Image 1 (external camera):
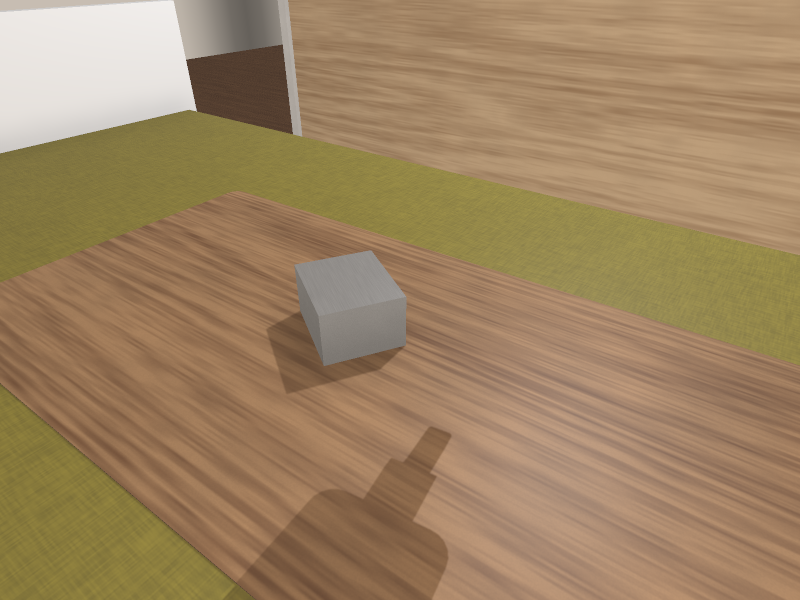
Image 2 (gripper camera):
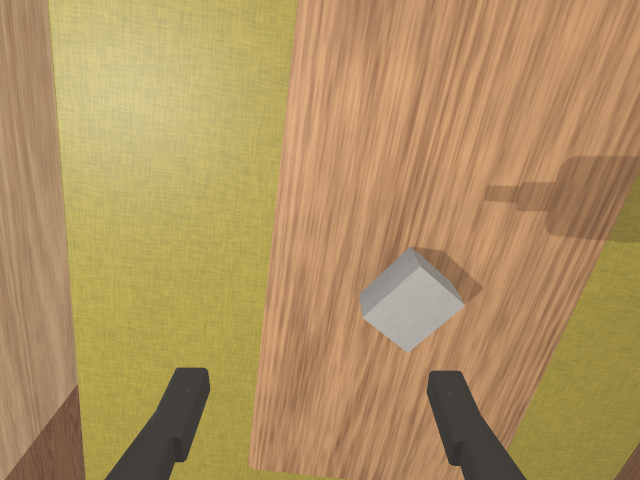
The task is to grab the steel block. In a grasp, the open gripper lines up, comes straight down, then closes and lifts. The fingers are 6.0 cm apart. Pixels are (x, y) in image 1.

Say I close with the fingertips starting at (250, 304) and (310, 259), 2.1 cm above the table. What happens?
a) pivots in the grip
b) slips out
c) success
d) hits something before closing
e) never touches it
e
